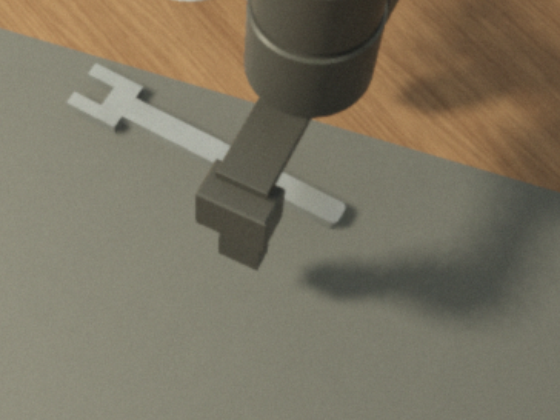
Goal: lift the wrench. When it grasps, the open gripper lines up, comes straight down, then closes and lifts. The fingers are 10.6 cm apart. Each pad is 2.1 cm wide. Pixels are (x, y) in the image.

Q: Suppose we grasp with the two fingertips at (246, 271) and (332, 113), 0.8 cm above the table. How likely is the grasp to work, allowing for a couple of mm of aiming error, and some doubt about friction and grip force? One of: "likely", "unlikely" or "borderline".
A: borderline
